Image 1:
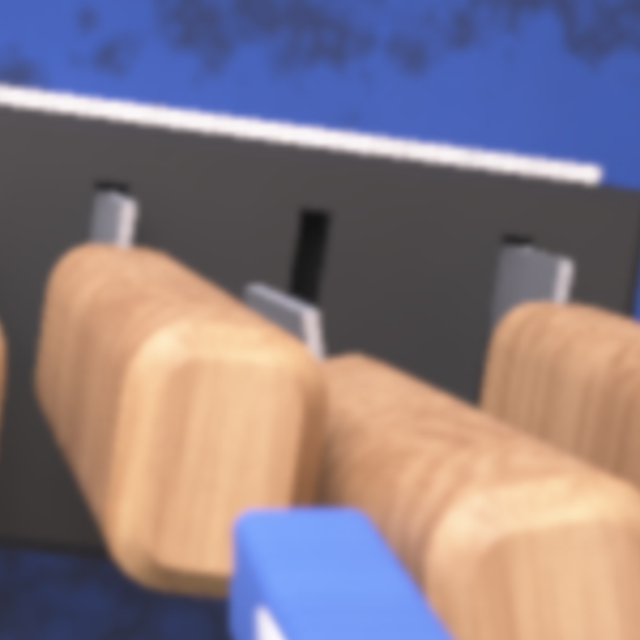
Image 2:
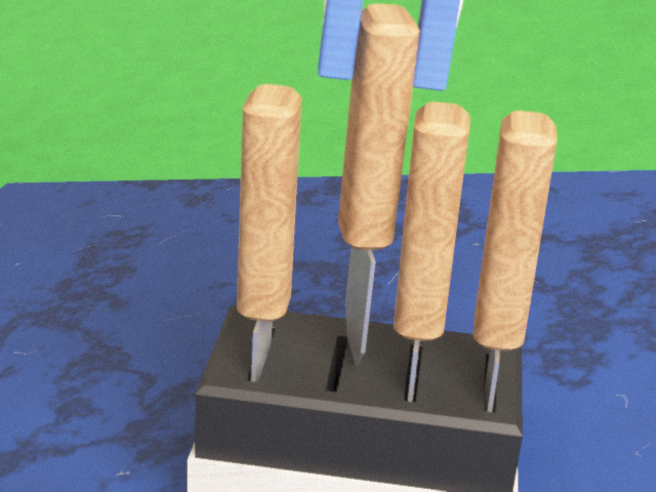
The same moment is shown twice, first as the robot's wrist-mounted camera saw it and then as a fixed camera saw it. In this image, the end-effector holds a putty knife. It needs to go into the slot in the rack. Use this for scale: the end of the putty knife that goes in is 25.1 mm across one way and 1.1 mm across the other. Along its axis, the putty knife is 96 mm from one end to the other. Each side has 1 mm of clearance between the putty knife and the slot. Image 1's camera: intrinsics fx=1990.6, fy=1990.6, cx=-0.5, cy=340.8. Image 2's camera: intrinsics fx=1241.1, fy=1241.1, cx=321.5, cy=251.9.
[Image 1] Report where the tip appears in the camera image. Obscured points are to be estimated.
(256, 403)
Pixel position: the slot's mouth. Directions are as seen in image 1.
(296, 345)
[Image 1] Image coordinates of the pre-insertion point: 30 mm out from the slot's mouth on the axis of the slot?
(370, 393)
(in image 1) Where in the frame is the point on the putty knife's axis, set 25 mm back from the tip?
(304, 441)
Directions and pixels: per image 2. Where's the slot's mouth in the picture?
(337, 362)
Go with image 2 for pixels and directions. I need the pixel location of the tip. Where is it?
(352, 350)
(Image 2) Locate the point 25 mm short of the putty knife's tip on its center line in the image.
(360, 272)
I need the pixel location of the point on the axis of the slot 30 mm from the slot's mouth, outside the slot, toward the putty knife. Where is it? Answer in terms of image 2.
(344, 265)
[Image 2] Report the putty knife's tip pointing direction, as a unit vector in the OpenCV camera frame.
[-0.08, 0.86, 0.51]
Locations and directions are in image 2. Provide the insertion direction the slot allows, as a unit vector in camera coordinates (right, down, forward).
[-0.06, 0.87, 0.48]
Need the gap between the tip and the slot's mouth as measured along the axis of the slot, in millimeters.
0 mm
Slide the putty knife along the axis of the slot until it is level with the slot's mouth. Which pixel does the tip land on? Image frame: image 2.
(352, 351)
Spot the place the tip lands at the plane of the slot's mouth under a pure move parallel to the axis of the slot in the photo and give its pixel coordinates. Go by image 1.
(255, 403)
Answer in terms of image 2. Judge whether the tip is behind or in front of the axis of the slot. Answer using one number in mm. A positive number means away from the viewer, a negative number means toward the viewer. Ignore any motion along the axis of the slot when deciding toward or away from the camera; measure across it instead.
+6
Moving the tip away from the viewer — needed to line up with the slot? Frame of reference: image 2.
No
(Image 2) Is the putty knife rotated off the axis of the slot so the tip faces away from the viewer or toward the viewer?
Away
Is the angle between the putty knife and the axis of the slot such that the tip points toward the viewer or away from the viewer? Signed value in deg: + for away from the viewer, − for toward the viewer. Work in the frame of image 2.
+2
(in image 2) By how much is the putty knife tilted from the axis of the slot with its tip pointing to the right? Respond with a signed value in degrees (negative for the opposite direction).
-1
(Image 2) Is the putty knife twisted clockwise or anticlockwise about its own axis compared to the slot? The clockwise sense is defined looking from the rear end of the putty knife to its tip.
Anticlockwise
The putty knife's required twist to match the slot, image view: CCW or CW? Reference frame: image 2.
CW
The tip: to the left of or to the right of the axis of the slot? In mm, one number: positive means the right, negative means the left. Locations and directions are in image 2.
+4
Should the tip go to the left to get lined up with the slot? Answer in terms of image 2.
Yes
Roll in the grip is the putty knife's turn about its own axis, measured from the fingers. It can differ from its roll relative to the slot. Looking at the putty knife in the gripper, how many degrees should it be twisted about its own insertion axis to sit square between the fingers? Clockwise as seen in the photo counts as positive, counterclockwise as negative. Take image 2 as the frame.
9°
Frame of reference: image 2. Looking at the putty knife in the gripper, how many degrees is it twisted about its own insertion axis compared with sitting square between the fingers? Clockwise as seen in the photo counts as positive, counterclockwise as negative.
-9°
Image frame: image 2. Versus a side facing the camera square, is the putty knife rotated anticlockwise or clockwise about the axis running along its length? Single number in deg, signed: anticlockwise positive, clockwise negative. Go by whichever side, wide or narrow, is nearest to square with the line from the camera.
+13
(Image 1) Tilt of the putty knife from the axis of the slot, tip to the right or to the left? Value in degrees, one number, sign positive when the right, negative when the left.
+1
